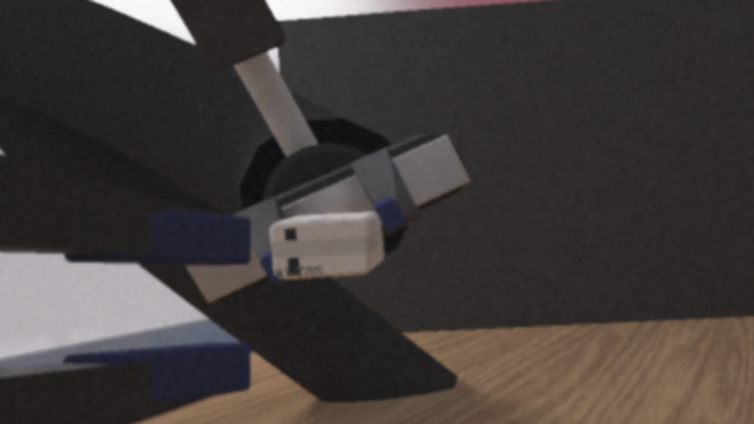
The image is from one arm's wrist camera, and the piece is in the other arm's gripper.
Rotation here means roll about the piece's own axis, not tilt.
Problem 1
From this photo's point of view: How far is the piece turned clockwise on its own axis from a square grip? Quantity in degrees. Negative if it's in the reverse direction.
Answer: 23
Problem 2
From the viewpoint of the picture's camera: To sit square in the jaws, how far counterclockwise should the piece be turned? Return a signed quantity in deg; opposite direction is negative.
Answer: 23
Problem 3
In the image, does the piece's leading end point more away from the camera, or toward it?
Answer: toward
